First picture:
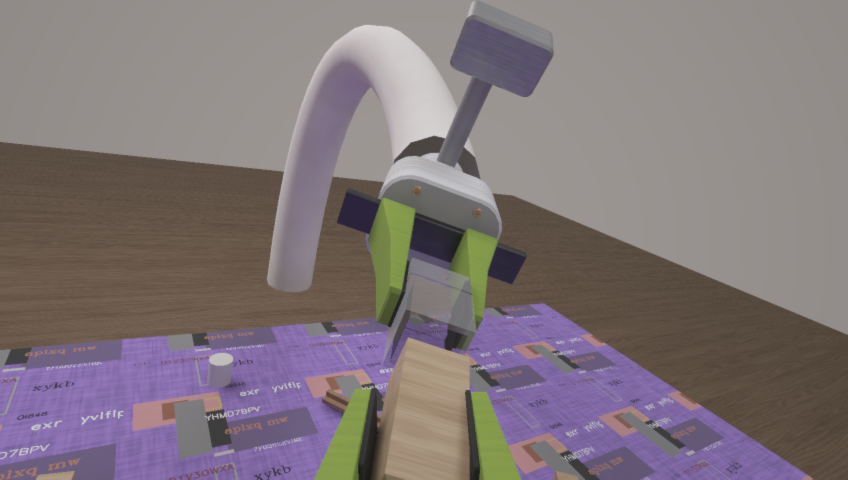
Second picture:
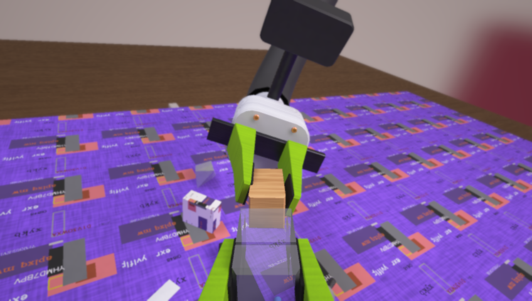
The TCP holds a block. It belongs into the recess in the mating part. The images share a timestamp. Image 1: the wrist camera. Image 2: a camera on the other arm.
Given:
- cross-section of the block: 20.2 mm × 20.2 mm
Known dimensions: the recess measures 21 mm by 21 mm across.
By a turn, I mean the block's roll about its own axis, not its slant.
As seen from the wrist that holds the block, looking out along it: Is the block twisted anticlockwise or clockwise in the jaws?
Clockwise
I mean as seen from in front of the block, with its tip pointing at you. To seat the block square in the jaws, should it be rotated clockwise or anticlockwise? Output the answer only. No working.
Clockwise
